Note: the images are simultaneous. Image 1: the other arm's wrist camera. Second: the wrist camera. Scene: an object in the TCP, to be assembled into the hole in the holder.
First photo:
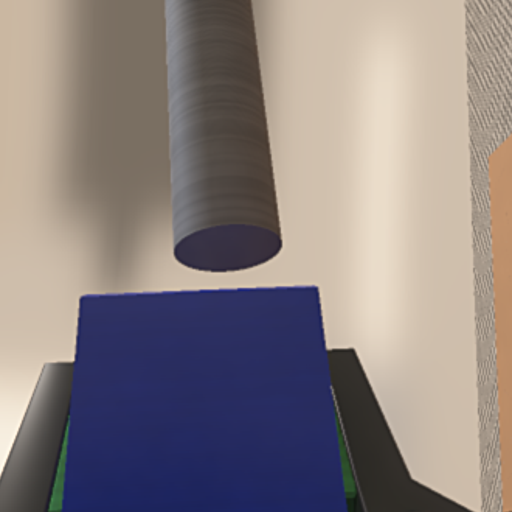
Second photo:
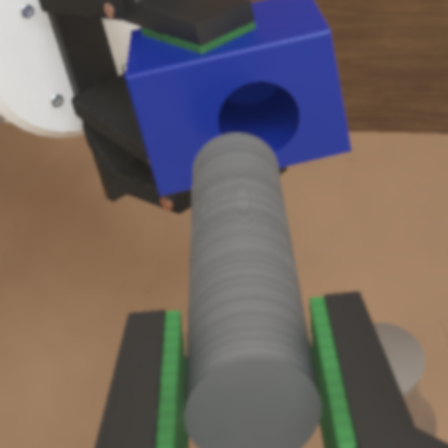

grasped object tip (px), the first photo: [228, 249]
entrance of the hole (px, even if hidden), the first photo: [212, 358]
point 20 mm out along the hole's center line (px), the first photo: [209, 256]
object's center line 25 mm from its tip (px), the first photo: [219, 137]
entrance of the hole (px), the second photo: [259, 119]
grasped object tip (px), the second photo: [235, 171]
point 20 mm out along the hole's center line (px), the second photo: [268, 156]
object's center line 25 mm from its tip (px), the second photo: [239, 229]
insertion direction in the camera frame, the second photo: [-0.13, -0.35, 0.93]
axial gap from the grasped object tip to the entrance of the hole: 17 mm
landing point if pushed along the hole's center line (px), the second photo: [230, 138]
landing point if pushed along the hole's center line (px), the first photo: [232, 340]
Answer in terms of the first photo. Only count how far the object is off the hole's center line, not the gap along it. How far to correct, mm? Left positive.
4 mm
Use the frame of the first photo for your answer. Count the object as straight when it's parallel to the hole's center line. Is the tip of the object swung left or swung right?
It's swung right.
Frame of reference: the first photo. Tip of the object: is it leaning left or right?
Right.
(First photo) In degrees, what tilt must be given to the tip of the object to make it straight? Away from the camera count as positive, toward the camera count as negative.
-2°
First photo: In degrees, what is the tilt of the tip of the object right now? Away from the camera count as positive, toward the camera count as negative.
+2°
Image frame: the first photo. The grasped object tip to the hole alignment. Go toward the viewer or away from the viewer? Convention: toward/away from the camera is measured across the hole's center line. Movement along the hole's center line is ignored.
away
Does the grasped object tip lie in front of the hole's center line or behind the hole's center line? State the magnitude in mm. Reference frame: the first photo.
8 mm in front
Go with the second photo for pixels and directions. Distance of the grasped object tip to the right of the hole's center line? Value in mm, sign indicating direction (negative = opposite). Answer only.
-8
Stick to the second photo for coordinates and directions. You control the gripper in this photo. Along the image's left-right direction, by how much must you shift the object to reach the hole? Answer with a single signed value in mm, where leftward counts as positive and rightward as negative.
-8 mm
